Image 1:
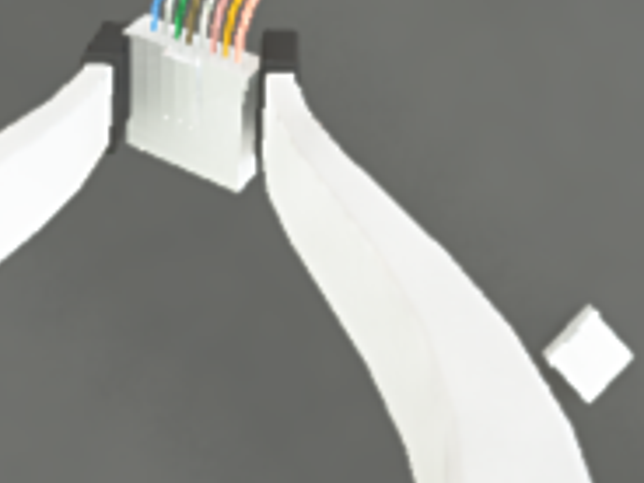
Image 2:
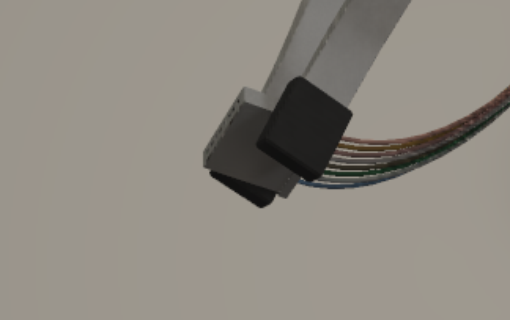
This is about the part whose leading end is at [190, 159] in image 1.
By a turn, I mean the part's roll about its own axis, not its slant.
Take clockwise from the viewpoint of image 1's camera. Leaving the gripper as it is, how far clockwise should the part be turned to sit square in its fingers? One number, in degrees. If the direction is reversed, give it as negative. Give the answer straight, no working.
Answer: -29

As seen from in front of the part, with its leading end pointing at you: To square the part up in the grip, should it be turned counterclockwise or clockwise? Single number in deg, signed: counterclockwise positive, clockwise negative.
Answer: -29
